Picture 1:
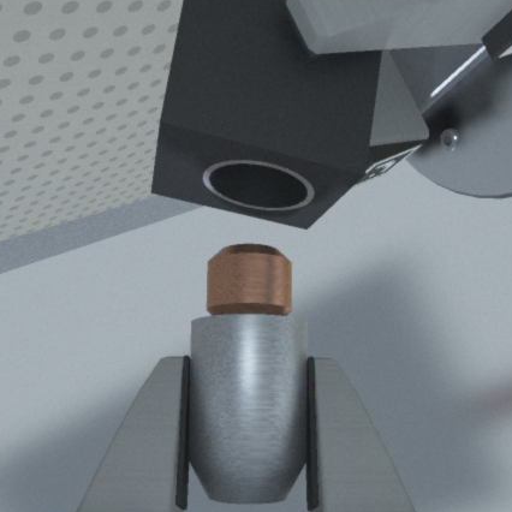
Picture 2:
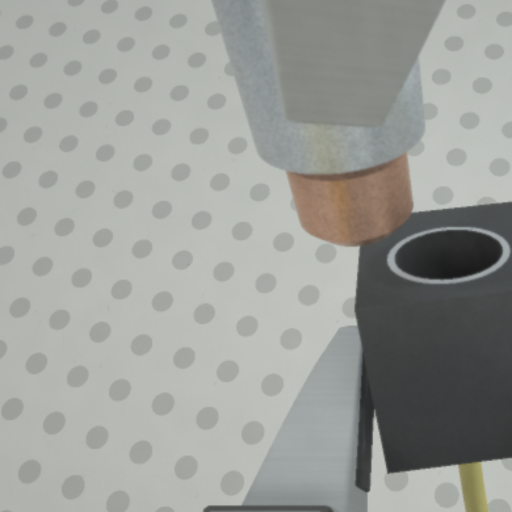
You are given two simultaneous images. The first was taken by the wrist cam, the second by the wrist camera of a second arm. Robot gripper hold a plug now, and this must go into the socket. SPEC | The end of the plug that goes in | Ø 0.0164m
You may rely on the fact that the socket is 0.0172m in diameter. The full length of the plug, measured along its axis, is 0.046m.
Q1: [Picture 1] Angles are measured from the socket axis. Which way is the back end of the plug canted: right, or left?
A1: It's canted right.
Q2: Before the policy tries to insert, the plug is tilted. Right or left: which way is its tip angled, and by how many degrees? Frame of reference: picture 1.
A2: Left, 8 degrees
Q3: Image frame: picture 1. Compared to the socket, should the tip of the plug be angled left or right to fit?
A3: Right.
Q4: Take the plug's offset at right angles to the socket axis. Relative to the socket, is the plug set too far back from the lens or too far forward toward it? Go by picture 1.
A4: Too far back from the lens, 13.0 mm.
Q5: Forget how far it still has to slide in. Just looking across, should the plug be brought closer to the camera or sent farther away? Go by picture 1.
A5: closer
